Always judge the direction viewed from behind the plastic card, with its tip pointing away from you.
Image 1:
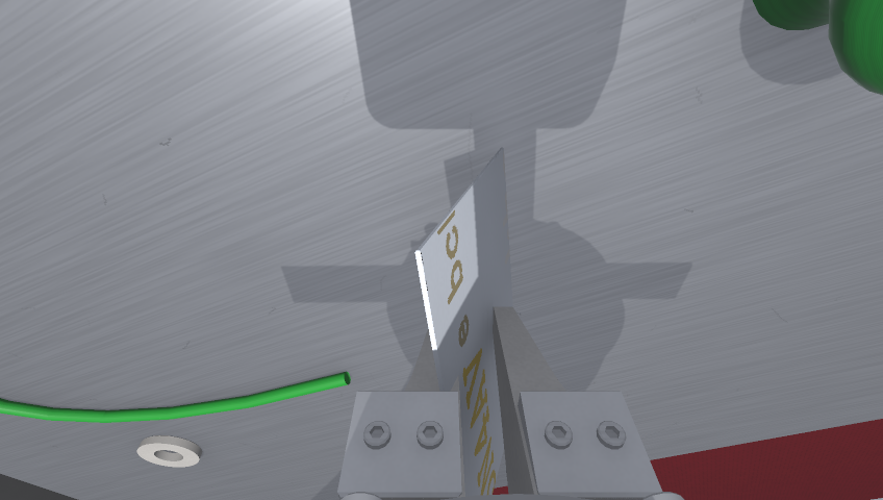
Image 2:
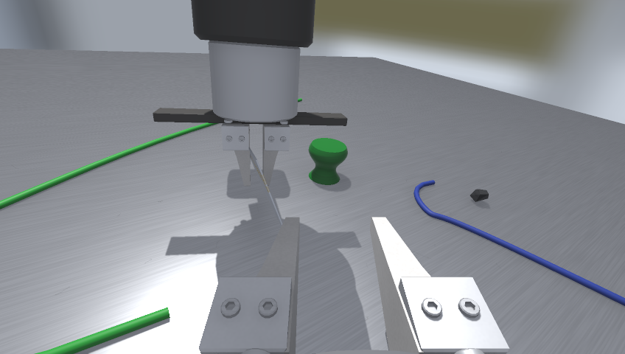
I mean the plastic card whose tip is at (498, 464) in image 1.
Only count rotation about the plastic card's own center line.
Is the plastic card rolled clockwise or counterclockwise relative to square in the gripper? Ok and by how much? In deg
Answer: clockwise, 20.2°
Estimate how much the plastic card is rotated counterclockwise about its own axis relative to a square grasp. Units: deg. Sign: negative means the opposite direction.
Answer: -20.2
